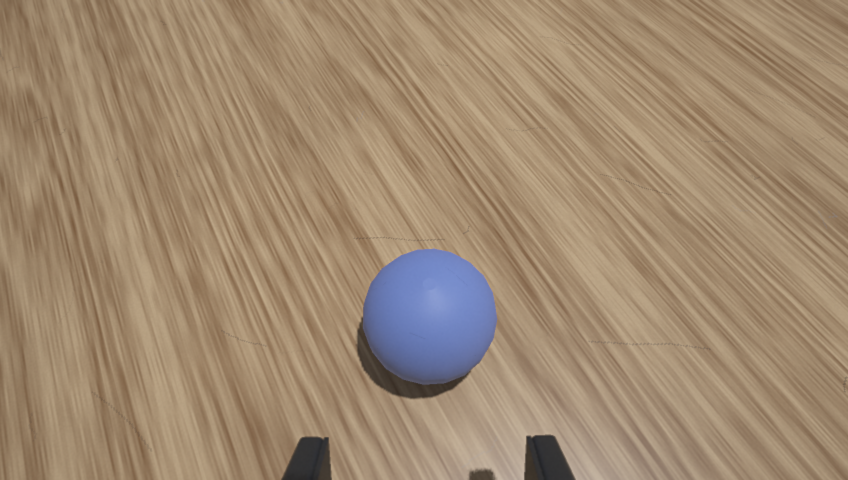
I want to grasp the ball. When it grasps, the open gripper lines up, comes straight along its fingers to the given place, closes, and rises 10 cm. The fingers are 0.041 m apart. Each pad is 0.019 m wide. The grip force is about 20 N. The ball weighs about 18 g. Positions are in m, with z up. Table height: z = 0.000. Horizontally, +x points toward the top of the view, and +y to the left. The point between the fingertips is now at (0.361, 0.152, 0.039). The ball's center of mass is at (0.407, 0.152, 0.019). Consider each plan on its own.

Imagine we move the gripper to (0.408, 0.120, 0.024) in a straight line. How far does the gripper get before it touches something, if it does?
About 0.037 m

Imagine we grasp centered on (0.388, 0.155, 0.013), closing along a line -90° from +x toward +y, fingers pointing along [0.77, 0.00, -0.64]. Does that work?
No.
